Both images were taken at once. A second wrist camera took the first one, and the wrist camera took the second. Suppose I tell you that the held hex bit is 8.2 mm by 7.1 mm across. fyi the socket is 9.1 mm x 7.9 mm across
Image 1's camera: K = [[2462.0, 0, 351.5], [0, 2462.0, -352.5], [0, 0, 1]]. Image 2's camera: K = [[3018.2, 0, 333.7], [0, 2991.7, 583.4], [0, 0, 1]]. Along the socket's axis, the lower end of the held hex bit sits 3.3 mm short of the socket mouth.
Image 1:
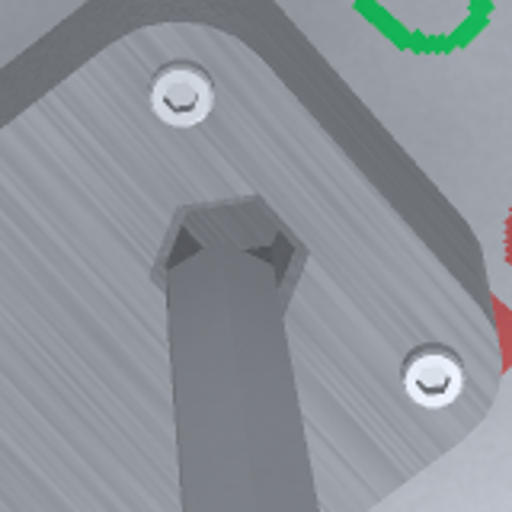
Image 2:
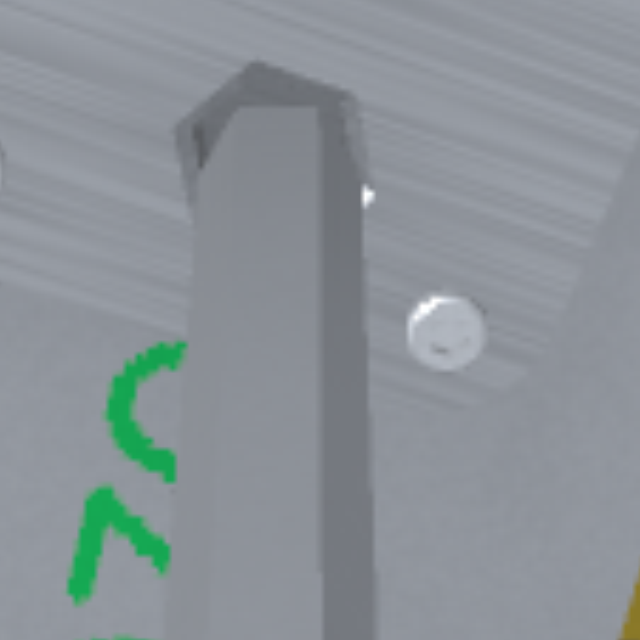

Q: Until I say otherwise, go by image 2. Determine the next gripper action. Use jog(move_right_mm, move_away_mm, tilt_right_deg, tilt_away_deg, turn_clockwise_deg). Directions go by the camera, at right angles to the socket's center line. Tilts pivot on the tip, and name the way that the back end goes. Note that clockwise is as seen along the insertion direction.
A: jog(-0.3, 0.7, 2, -6, 22)
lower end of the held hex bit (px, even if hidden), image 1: (220, 294)
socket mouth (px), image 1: (229, 264)
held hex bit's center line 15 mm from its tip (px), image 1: (233, 397)
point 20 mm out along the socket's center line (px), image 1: (223, 421)
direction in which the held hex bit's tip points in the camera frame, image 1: [-0.11, -0.15, 0.98]
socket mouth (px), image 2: (274, 161)
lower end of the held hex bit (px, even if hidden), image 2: (280, 168)
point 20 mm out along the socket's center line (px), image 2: (282, 293)
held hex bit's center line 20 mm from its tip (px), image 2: (276, 344)
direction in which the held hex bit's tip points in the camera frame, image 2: [-0.01, -0.52, 0.85]
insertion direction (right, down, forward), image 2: [-0.04, -0.43, 0.90]
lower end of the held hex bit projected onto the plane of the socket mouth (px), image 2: (278, 148)
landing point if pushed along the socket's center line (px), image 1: (221, 271)
